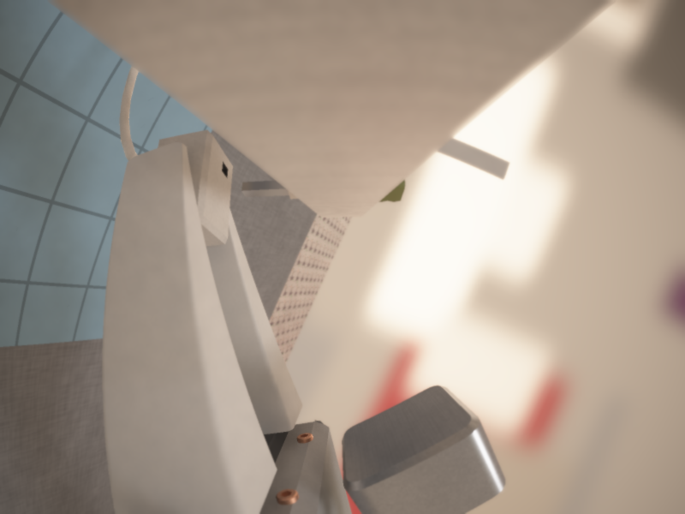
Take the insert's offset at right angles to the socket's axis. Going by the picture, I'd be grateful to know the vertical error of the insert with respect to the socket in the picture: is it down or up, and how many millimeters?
Down, 6.1 mm
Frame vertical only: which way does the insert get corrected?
Toward the top
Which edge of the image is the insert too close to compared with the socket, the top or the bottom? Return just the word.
bottom
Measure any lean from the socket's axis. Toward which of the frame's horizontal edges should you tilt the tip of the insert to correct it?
Toward the bottom edge
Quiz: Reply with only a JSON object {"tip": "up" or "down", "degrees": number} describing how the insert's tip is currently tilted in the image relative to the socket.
{"tip": "up", "degrees": 3}
